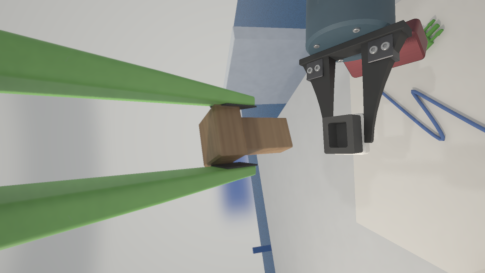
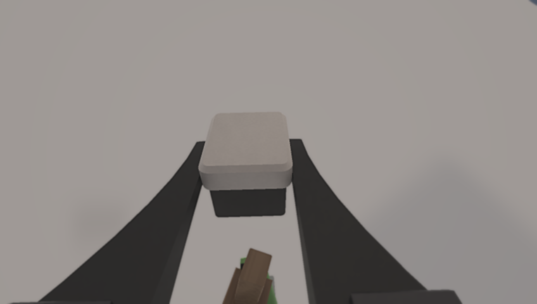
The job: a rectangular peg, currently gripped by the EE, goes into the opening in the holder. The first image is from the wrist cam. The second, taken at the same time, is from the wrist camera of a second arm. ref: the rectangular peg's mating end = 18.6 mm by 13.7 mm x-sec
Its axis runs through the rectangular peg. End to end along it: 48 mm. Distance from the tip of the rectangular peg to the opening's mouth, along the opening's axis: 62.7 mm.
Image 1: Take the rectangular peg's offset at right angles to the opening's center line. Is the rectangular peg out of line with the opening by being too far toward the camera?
No

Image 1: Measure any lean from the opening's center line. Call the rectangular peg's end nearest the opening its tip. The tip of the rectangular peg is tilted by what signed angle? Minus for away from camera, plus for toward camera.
+11.5°

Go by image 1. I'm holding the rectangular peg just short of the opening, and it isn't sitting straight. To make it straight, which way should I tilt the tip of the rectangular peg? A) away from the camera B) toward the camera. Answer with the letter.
A

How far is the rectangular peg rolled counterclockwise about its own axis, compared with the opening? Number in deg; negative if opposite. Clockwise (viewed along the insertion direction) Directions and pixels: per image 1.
15.8

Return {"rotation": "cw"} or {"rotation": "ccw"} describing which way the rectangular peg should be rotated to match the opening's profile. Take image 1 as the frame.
{"rotation": "cw"}

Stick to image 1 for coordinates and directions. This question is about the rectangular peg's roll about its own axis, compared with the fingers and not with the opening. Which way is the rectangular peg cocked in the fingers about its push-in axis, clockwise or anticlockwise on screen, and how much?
anticlockwise, 18.4°

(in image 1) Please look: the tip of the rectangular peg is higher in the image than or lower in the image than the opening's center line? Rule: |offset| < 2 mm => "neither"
neither
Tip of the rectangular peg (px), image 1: (282, 135)
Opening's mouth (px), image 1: (337, 134)
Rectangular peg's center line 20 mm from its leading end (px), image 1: (254, 136)
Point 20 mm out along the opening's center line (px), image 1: (323, 135)
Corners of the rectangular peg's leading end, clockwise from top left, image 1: (273, 125), (286, 117), (293, 146), (279, 153)
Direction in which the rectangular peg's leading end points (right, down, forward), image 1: [0.89, -0.03, 0.46]
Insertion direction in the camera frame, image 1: [0.78, -0.01, 0.63]
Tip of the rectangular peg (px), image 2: (256, 266)
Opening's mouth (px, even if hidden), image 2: (251, 185)
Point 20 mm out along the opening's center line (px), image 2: (254, 217)
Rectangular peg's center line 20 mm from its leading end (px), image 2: (251, 282)
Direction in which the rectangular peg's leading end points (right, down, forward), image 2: [0.18, -0.76, -0.63]
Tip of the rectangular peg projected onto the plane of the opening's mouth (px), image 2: (249, 186)
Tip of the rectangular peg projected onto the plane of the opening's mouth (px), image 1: (336, 134)
